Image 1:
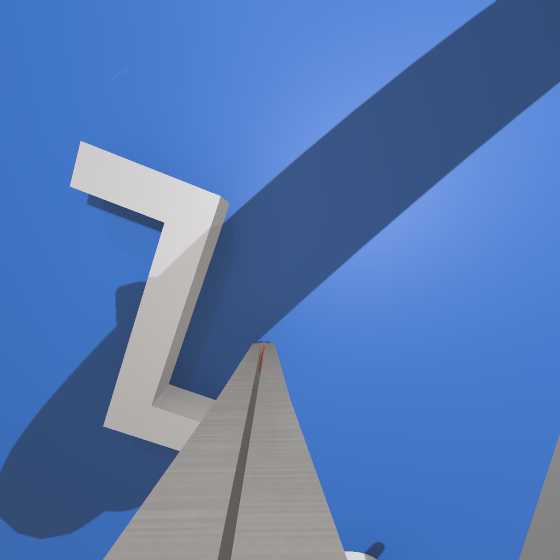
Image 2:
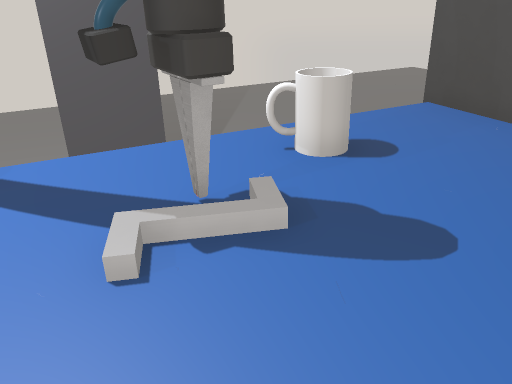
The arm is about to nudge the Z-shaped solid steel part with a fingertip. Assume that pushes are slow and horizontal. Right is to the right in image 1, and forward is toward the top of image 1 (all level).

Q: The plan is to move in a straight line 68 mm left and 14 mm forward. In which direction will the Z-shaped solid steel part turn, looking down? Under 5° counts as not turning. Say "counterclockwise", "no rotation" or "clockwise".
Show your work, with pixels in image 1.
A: The push goes from (264, 348) to (150, 327).
In image 1, it goes mostly left.
The center of mass is at (166, 314). Projected to the push's height, it's at (170, 312).
The push's line passes below the center of mass.
Pushing left, below the center of mass, turns it clockwise.
Answer: clockwise

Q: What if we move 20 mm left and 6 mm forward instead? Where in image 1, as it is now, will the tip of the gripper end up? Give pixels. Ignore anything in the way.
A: (231, 340)
